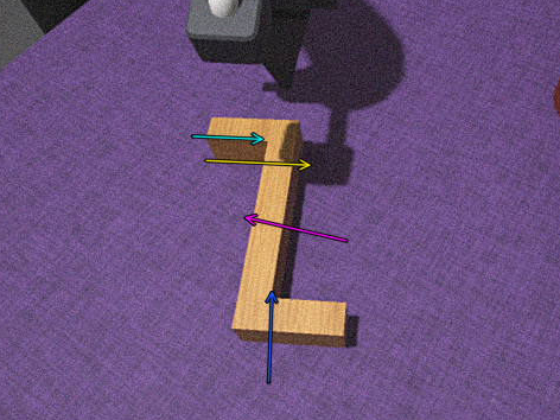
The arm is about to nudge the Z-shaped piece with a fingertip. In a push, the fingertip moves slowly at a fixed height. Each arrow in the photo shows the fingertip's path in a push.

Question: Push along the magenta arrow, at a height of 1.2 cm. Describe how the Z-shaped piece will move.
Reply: It slides along with almost no turn.
